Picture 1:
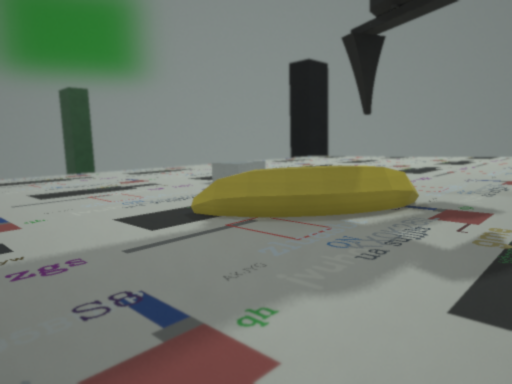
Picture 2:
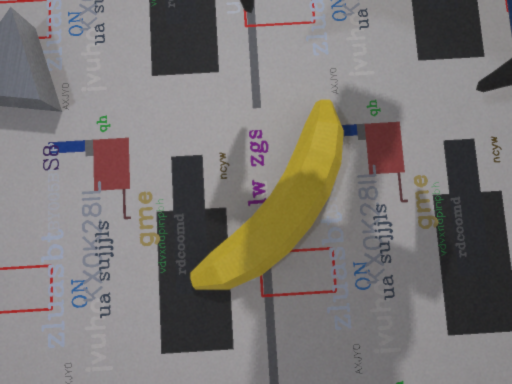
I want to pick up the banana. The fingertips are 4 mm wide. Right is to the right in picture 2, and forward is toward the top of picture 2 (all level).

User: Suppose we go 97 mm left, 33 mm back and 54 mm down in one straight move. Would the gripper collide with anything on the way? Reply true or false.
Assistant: true
